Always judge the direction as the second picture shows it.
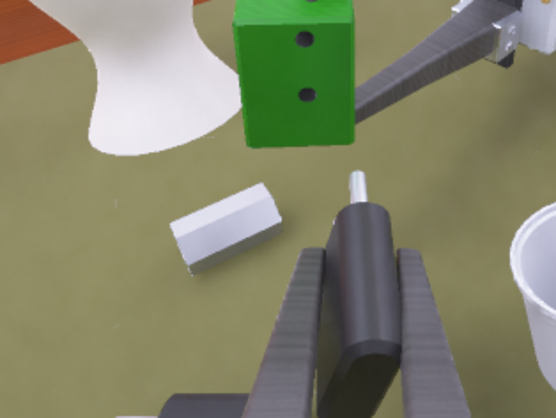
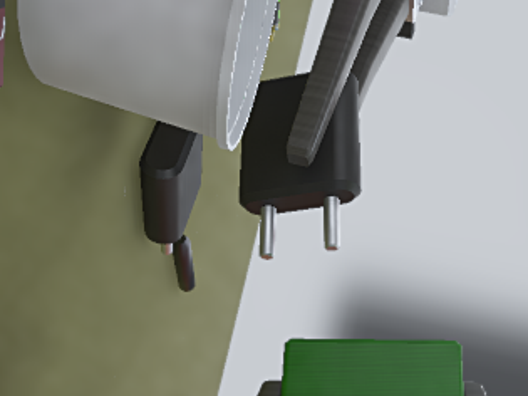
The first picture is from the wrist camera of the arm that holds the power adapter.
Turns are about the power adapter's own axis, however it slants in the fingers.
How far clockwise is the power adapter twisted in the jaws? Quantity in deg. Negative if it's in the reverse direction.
-14

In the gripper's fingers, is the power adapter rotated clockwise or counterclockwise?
Counterclockwise
